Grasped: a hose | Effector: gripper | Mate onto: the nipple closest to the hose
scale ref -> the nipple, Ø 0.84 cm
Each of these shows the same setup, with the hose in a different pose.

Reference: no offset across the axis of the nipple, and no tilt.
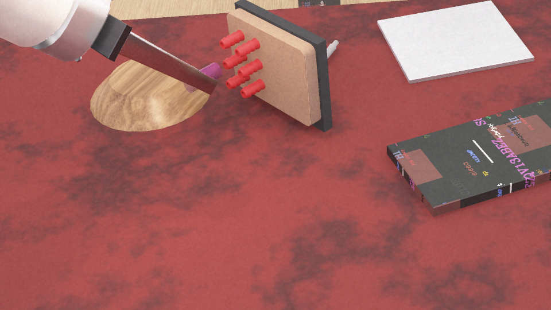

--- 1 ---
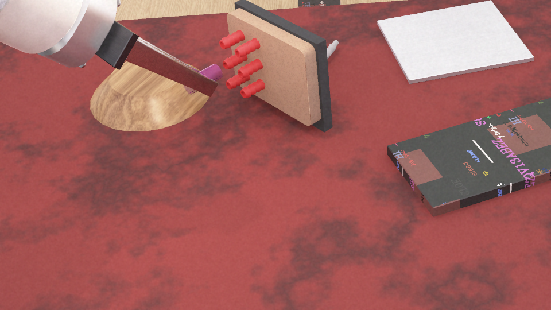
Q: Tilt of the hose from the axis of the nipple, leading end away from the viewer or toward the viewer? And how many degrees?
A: Away, 0.4°
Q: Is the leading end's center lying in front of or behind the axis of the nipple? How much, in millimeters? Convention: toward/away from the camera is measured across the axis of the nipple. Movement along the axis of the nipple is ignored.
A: In front, 4.0 mm
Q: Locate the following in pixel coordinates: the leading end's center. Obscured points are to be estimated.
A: (217, 70)
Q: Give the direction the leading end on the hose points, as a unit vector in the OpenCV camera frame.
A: [0.75, -0.46, 0.48]
